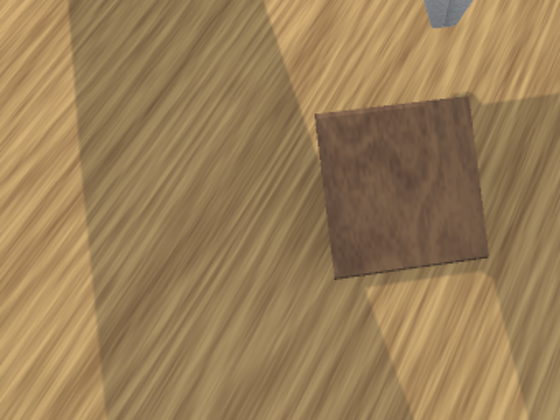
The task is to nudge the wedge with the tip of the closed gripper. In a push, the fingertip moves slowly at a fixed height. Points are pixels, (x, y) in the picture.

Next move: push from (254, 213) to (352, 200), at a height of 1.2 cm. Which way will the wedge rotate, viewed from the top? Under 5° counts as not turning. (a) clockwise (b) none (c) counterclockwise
c
